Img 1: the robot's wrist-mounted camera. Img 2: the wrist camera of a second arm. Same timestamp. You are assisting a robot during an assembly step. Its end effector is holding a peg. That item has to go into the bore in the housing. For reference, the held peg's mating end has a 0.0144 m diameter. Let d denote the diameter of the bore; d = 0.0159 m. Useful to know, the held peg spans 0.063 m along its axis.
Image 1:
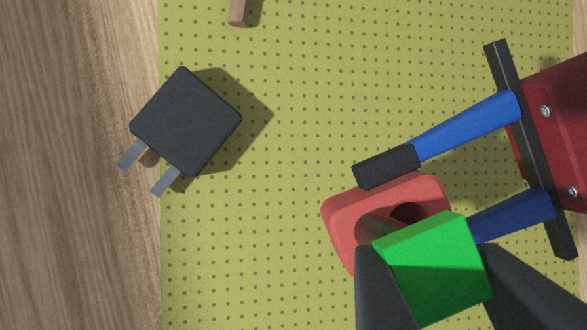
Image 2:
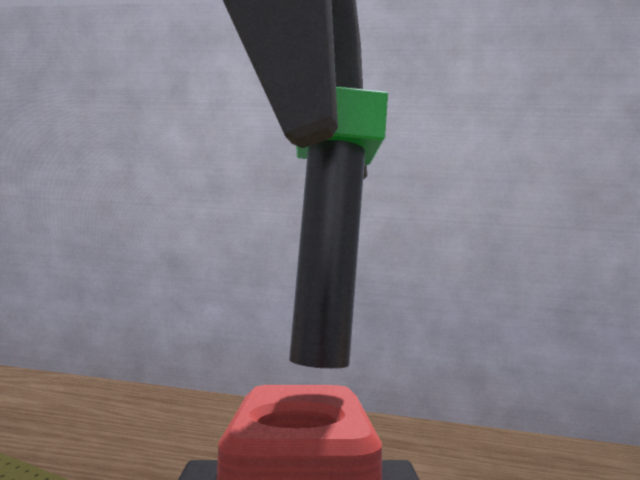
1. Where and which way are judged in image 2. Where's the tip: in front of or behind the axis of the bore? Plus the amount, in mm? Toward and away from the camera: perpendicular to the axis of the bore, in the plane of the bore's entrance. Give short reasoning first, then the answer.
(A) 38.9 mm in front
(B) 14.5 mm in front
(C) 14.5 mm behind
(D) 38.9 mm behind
Image 2: tip at (319,361), bore at (297,413)
Image 1: tip at (374,231), bore at (410,223)
Let g be the gap along the axis, d the offset away from image 2's camera, and s the offset to the right in image 2
s ≈ 4.5 mm
In image 2 it looks 11.1 mm out along the axis: 0.97 g + 0.26 d - 0.01 s = 11.1
In image 1 it looks 9.6 mm across the axis (down is positive): 0.83 d - 0.55 s = 9.6
Solving: g = 7.6 mm, d = 14.5 mm
Final answer: C
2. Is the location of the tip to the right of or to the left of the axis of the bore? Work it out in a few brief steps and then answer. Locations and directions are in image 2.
Tip at (319,361), bore at (297,413)
Gap along the axis ≈ 7.7 mm
Pushed straight in, it lands at (318,395)
Its miss has a component of 21.0 px to the right
Scale that way ≈ 4.64 px/mm
Offset = 21.0 / 4.64 = 4.5 mm
Final answer: Right
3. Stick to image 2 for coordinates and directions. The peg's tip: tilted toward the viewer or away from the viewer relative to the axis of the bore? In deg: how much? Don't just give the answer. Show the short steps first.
If it were straight, the peg would be seen about 82° from end-on
It's seen about 79° from end-on
Its rear end leans 82 - 79 = 3° toward the viewer, so its tip points away from the viewer
Final answer: 3° away
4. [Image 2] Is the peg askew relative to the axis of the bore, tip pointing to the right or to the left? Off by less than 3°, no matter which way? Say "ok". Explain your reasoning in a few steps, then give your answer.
Tip at (319,361)
50 mm back along its center line: (335,156)
If it were straight, that would be at (322,158)
The difference has a component of 13.5 px to the right
At about 3.97 px/mm, that's 13.5 / 3.97 = 3.4 mm
Its rear end leans asin(3.4 / 50) = 4° that way, so its tip points to the left
Final answer: Left
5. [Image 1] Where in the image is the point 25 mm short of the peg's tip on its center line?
(393,244)
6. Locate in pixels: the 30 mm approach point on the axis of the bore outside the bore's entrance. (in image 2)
(300,261)
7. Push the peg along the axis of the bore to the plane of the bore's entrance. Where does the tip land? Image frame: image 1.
(369,227)
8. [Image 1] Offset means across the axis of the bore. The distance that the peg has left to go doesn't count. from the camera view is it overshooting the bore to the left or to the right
to the left
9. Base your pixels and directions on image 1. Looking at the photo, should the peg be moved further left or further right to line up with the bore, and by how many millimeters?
Further right, 15.2 mm
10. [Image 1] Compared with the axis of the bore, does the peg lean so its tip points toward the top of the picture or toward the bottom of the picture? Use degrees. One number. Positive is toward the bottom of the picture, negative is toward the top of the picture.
4
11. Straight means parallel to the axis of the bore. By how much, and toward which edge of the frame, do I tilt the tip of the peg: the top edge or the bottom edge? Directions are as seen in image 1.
4° toward the top edge
